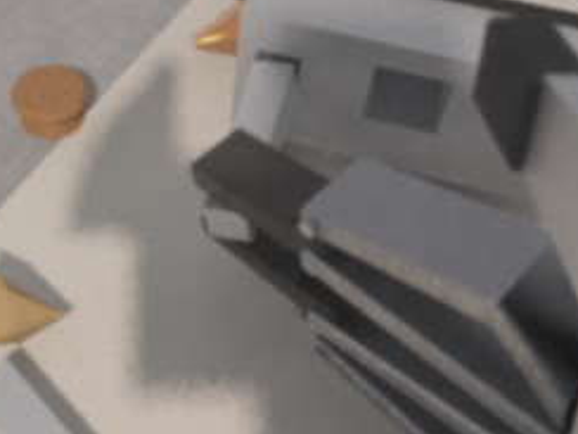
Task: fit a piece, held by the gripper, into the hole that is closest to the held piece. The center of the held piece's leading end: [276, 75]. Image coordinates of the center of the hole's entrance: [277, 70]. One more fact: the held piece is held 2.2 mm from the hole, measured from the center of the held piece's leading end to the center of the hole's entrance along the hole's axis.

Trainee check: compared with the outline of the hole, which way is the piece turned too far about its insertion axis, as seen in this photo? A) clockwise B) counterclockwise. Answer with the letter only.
B
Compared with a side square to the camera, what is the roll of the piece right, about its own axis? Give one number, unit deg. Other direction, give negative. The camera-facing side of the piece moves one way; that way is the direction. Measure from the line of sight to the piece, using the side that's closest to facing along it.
-19
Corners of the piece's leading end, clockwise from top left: [256, 61], [292, 64], [295, 90], [260, 87]
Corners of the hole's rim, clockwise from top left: [257, 50], [300, 60], [295, 90], [254, 80]
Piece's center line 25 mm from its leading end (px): [258, 129]
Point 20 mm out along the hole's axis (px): [263, 111]
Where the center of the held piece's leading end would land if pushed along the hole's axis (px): [277, 71]
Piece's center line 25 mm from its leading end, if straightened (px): [258, 128]
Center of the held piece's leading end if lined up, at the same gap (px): [275, 75]
